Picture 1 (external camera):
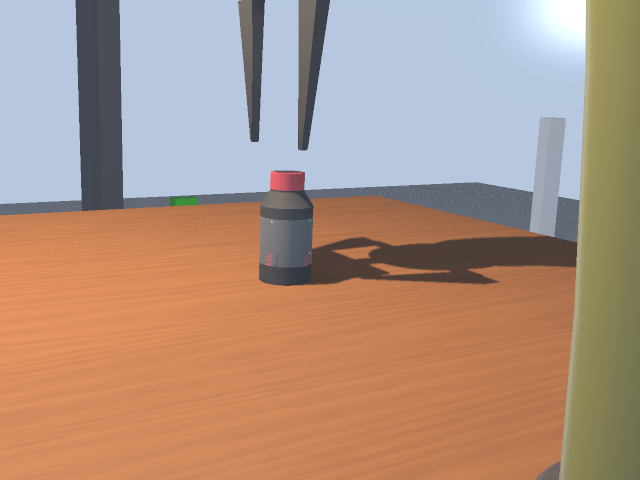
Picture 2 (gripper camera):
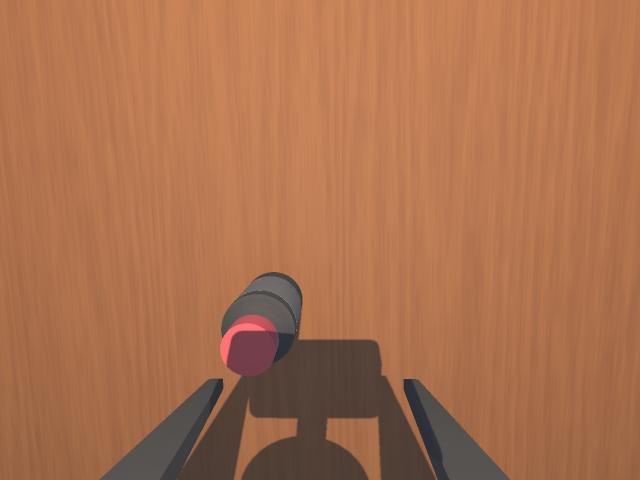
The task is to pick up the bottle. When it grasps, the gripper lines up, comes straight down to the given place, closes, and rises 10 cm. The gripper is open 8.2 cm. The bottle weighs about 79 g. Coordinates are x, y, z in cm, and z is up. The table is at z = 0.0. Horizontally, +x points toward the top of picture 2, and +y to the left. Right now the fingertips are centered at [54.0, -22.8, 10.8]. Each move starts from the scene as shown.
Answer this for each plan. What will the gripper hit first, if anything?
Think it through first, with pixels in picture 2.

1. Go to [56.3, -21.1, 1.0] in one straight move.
Path of the gripper's tip: [312, 383] to [294, 282]
Height above the table: 10.8 cm to 1.0 cm
After 1.9 cm, a finger hits the bottle at [227, 351].
Answer: The bottle

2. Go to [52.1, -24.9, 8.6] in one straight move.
Path of the gripper's tip: [312, 383] to [355, 397]
Height above the table: 10.8 cm to 8.6 cm
Nothing is in the way.
Answer: Nothing

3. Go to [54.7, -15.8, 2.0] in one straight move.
Path of the gripper's tip: [312, 383] to [218, 308]
Height above the table: 10.8 cm to 2.0 cm
After 8.6 cm, a finger hits the bottle at [297, 317].
Answer: The bottle

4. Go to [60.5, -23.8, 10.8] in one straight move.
Path of the gripper's tip: [312, 383] to [335, 240]
Height above the table: 10.8 cm to 10.8 cm
Nothing is in the way.
Answer: Nothing
